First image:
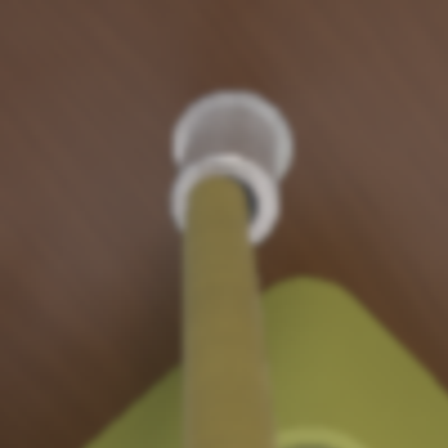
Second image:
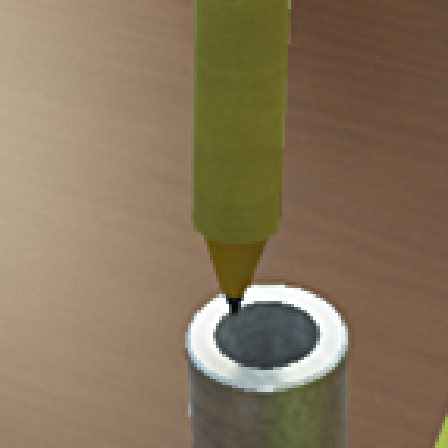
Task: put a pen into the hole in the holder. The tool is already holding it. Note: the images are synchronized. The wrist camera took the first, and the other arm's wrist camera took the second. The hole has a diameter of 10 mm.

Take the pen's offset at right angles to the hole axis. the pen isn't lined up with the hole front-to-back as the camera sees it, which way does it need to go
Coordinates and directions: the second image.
forward, toward the camera

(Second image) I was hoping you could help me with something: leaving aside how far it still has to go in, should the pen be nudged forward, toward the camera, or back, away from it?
forward

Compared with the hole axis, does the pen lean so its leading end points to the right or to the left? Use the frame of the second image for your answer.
left

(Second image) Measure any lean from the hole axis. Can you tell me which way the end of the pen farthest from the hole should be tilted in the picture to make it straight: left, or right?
Left
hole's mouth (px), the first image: [224, 206]
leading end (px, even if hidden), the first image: [214, 180]
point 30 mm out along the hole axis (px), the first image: [214, 287]
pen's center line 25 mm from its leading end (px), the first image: [217, 238]
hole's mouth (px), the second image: [267, 334]
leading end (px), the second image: [233, 312]
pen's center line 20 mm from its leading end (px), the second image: [239, 130]
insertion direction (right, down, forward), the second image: [0.00, 0.78, 0.63]
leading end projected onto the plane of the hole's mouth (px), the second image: [233, 313]
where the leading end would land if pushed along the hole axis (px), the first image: [214, 179]

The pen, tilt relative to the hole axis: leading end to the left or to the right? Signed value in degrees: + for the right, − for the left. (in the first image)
-4

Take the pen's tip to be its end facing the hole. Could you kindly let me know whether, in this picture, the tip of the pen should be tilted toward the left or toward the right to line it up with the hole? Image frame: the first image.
The tip should be tilted toward the right.
